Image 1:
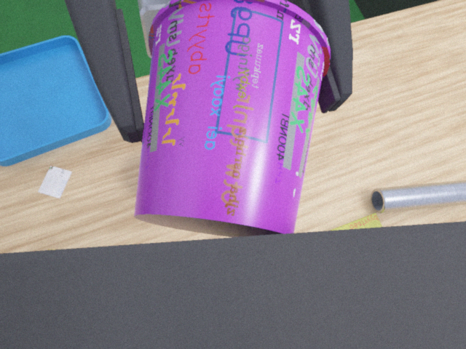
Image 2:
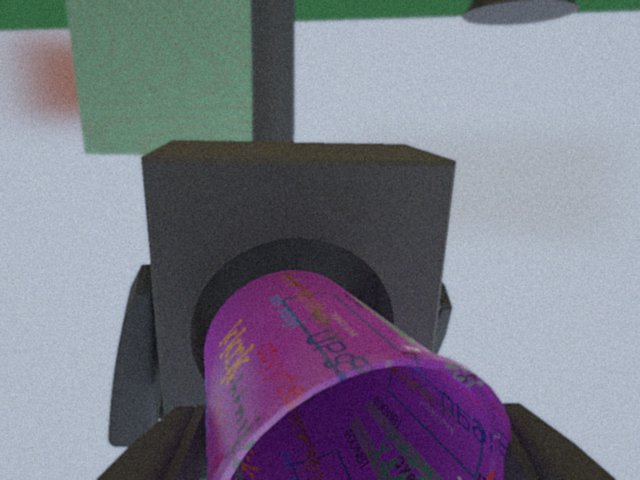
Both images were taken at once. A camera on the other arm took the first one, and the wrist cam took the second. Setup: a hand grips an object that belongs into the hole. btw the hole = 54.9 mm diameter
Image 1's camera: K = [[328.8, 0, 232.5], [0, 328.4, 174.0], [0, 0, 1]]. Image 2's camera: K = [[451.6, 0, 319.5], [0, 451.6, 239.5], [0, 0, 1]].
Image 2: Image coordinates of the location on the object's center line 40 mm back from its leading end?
[344, 455]
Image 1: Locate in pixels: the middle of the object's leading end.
[213, 229]
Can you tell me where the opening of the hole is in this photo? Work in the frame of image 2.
[295, 335]
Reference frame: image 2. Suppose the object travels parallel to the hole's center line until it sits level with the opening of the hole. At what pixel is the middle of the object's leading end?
[284, 336]
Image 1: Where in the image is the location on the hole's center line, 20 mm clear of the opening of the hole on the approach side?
[220, 171]
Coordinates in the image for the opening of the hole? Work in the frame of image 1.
[225, 245]
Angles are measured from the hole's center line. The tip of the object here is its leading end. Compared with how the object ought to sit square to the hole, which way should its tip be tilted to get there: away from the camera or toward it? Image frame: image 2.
Away from the camera
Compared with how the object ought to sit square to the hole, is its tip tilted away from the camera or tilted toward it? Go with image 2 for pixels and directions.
Toward it
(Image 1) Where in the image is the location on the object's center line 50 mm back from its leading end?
[238, 63]
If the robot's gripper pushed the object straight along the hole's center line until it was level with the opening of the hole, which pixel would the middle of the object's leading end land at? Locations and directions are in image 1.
[214, 246]
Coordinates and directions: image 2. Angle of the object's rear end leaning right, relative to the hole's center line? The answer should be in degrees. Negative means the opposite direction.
12
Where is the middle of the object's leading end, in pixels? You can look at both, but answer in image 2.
[285, 344]
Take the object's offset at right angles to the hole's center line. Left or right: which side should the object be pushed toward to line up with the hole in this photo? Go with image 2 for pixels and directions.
right
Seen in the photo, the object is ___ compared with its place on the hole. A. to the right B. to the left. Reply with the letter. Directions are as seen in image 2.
B
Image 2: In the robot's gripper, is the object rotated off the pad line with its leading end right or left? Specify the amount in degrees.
left, 21 degrees
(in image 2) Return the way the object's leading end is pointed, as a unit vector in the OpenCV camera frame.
[-0.33, -0.29, 0.90]
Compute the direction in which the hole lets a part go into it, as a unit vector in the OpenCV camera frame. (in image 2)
[-0.13, -0.30, 0.94]
